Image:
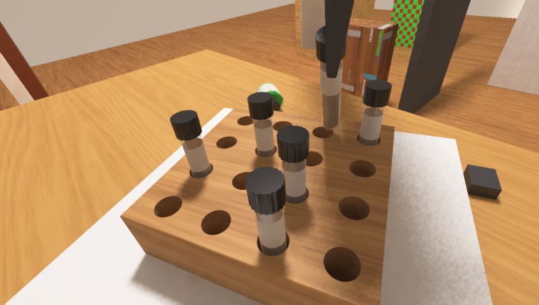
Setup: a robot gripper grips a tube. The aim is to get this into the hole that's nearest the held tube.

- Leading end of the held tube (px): [330, 123]
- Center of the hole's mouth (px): [322, 132]
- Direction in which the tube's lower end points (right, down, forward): [0.20, 0.52, 0.83]
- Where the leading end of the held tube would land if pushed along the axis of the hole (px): [330, 132]
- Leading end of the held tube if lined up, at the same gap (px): [323, 123]
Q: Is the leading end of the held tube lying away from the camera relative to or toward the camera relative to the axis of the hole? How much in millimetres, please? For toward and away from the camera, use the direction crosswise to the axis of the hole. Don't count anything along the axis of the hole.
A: Toward, 0.3 mm
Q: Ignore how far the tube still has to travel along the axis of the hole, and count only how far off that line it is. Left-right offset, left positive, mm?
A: -5.5 mm
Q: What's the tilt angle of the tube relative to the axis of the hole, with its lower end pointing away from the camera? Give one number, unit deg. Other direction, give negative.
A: 21.3
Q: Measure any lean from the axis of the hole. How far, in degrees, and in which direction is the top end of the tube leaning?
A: 2.6° to the left
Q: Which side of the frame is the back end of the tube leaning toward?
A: Left
